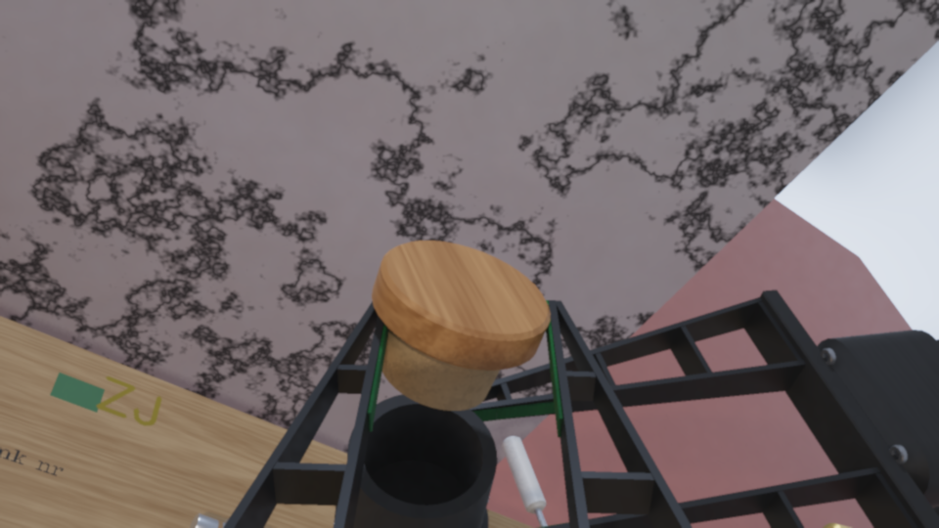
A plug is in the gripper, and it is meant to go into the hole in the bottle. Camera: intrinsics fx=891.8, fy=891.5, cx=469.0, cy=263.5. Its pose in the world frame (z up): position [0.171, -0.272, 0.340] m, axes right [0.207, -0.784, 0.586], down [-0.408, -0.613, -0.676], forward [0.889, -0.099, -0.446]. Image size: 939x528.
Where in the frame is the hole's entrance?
[423, 451]
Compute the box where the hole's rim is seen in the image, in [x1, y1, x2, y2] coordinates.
[362, 403, 482, 505]
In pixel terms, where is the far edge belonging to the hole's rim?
[430, 404]
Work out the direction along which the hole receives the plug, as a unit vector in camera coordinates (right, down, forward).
[-0.13, 0.73, 0.67]
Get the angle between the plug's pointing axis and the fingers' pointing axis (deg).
91.6 degrees
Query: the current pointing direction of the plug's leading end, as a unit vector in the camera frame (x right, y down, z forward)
[-0.32, 0.84, 0.43]
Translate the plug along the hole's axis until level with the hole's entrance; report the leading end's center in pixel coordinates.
[428, 413]
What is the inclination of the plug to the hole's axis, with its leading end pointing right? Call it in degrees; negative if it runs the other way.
-9.6
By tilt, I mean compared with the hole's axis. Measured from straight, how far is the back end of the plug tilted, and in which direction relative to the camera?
16.2°, away from the camera
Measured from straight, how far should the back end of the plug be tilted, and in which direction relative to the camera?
16.2°, toward the camera
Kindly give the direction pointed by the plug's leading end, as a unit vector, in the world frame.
[-0.02, -0.31, -0.95]
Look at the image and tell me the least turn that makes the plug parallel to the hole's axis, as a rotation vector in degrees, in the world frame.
[-7, -17, 6]
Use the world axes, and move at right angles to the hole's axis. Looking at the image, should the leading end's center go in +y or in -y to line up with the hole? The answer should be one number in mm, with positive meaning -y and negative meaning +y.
3.2
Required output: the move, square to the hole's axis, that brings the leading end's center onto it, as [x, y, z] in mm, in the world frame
[-10.5, -3.2, -1.8]
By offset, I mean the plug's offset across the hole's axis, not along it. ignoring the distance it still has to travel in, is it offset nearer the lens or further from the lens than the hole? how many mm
further from the lens, 11.1 mm
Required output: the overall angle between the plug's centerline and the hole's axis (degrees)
18.7 degrees
